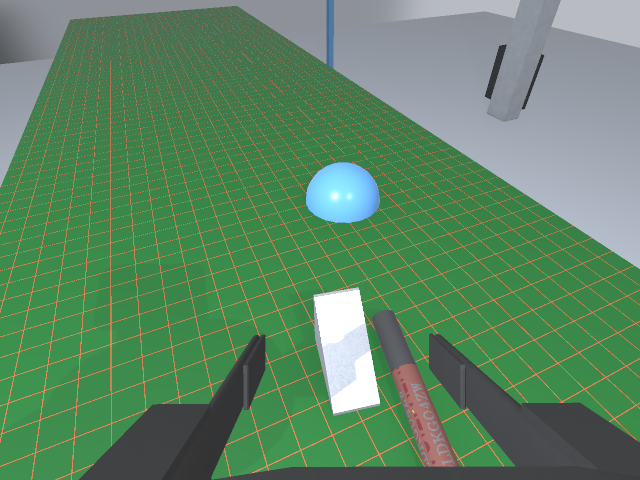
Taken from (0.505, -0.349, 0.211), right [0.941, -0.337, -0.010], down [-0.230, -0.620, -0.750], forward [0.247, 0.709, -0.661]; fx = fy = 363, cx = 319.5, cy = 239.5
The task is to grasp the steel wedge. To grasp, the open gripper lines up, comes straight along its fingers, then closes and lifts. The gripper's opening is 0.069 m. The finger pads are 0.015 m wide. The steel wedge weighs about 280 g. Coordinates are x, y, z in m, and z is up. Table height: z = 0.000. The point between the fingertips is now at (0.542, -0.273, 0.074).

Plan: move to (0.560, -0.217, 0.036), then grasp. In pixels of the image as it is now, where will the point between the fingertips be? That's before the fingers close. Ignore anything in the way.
(336, 300)

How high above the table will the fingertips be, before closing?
0.036 m

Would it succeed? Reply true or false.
true

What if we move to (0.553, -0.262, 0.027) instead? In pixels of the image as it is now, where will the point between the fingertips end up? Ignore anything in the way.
(353, 376)

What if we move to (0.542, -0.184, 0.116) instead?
(283, 163)
